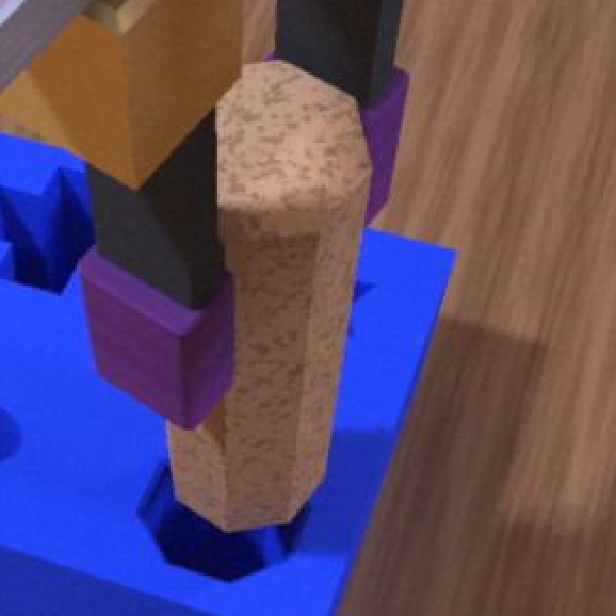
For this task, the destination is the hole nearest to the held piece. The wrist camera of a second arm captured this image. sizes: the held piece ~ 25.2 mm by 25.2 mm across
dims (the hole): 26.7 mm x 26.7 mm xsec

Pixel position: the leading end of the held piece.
(245, 461)
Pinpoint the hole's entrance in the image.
(223, 509)
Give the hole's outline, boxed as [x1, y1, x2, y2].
[145, 446, 303, 576]
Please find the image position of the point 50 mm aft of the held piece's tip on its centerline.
(250, 280)
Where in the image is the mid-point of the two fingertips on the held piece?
(244, 283)
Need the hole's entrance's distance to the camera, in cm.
22.0 cm
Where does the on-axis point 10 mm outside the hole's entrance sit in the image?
(227, 475)
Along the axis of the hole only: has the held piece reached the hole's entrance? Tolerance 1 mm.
No
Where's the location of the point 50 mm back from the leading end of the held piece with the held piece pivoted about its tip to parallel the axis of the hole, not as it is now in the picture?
(272, 236)
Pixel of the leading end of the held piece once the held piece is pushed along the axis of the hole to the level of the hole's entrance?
(241, 494)
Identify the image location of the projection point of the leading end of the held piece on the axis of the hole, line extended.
(227, 477)
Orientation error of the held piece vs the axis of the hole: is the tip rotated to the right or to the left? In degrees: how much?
Right, 3°
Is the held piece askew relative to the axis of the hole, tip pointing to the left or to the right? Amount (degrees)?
Right, 3°
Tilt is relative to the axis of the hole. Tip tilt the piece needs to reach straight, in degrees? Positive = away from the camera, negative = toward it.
-9°
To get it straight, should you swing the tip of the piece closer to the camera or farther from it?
closer
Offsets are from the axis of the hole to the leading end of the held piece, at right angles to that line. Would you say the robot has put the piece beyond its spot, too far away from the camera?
Yes
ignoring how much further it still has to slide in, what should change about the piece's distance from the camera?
make it closer
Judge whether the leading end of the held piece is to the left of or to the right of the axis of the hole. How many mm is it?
Right, 3 mm
